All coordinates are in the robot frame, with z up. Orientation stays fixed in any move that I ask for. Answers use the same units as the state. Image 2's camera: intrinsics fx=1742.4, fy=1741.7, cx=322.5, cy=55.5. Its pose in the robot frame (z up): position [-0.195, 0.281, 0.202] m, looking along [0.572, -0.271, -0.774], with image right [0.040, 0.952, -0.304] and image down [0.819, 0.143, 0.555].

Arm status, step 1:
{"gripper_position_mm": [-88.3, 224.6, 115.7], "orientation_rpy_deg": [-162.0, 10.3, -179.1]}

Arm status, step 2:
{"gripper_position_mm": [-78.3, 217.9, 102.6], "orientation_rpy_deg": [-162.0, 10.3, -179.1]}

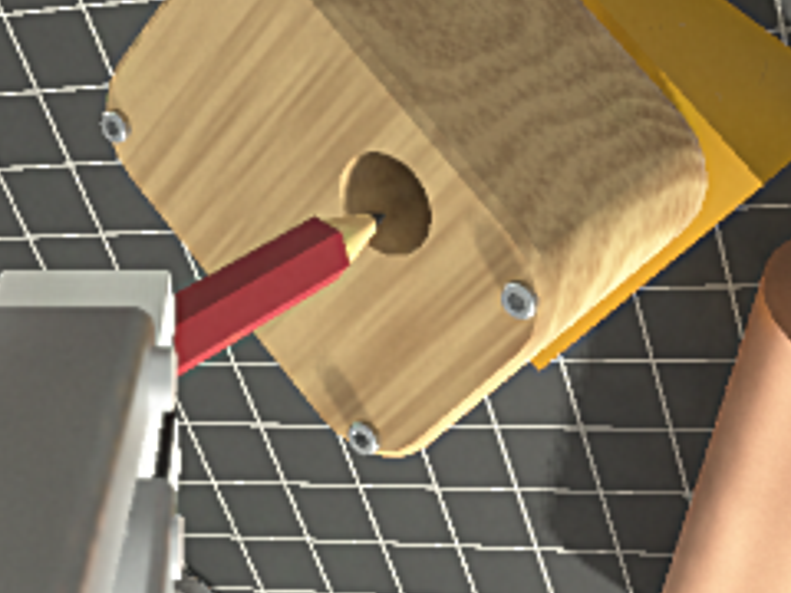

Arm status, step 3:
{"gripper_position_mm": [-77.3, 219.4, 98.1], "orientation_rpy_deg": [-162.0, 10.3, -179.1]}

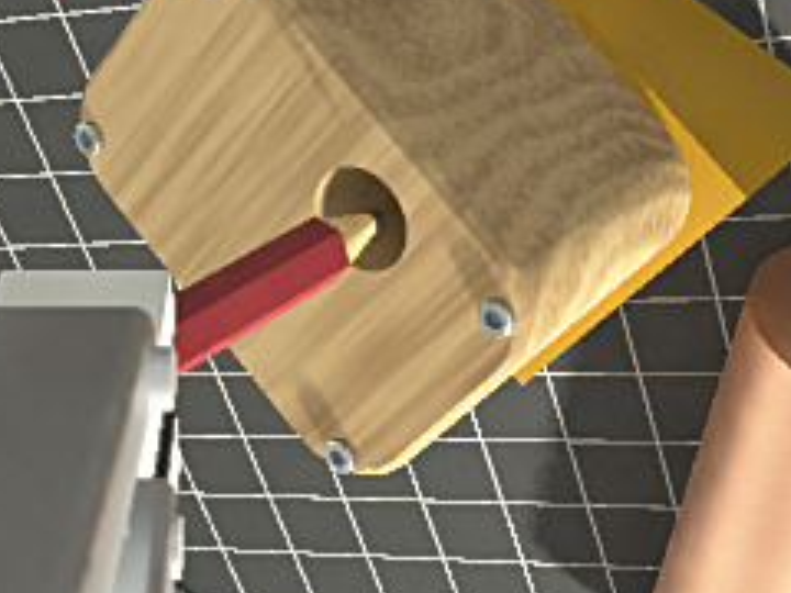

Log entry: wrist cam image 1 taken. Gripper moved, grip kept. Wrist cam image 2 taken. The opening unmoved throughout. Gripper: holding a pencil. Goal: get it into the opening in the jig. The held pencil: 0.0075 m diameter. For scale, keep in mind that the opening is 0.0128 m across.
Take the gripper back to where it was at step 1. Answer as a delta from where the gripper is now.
[-11.0, 5.2, 17.6]

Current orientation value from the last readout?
[-162.0, 10.3, -179.1]
